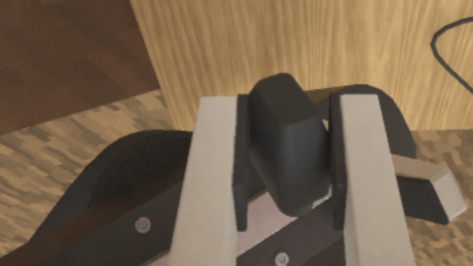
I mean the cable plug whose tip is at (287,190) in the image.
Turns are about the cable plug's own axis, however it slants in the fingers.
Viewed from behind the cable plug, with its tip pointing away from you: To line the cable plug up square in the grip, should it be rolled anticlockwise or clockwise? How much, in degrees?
26 degrees clockwise

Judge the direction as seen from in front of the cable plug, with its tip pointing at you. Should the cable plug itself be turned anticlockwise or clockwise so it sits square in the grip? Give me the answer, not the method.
anticlockwise

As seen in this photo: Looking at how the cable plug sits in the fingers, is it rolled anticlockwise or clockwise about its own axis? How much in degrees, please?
26 degrees anticlockwise
